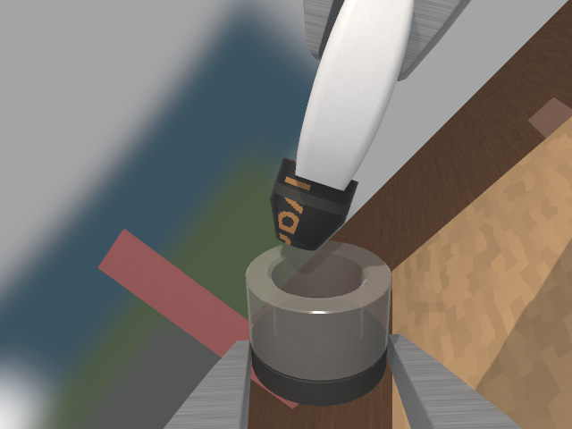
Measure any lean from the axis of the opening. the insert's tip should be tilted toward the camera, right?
no
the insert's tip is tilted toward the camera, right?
yes
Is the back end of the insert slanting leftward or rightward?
It slants rightward.
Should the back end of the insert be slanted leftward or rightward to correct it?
It should be slanted leftward.
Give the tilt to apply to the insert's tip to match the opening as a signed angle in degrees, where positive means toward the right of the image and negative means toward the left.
+19°
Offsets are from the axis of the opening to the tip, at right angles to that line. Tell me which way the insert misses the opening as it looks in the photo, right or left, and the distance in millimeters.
Left, 5.9 millimeters
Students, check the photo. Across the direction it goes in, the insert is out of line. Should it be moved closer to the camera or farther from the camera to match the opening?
Closer
